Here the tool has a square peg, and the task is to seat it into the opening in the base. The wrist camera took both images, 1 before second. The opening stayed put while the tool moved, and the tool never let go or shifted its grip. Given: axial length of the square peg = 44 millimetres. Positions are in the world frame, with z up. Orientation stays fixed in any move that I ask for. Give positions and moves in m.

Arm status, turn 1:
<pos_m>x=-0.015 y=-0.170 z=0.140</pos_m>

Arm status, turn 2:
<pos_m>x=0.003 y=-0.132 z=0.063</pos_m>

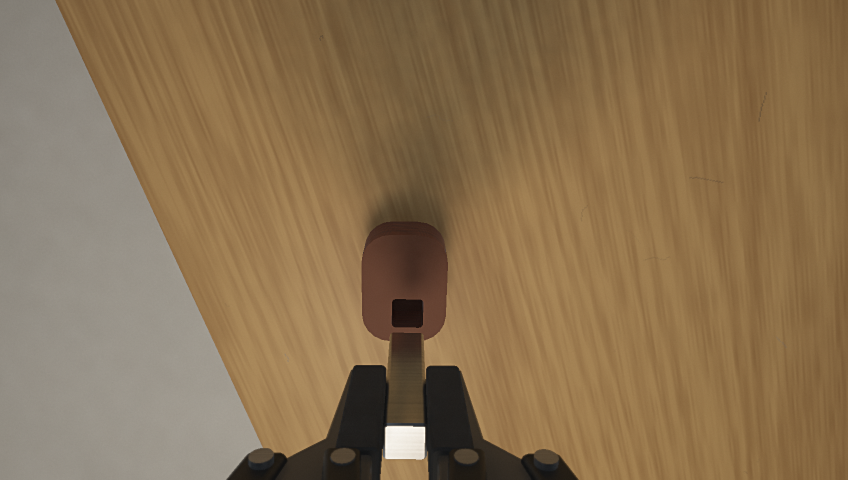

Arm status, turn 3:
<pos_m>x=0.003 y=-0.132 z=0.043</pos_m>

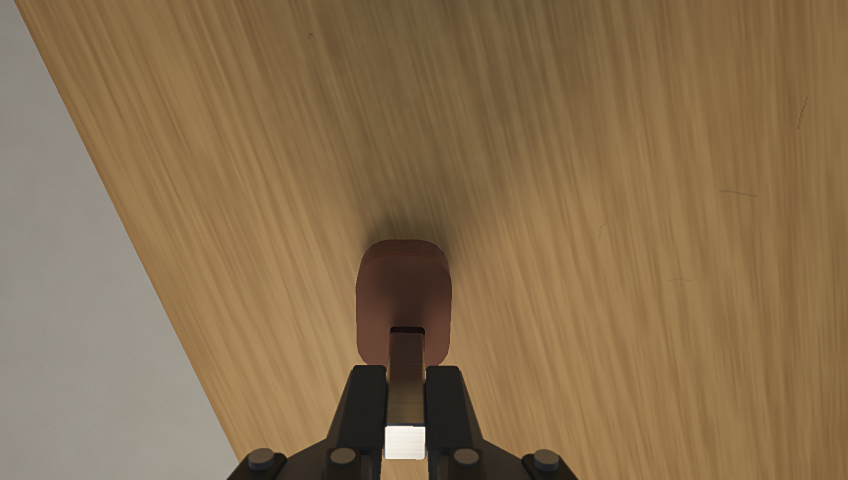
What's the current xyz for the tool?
x=0.003 y=-0.132 z=0.043

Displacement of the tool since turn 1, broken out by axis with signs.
x=0.018 y=0.038 z=-0.097

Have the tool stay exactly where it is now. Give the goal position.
x=0.003 y=-0.132 z=0.043

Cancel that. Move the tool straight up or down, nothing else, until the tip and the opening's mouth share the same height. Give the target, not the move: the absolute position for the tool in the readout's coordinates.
x=0.003 y=-0.132 z=0.040
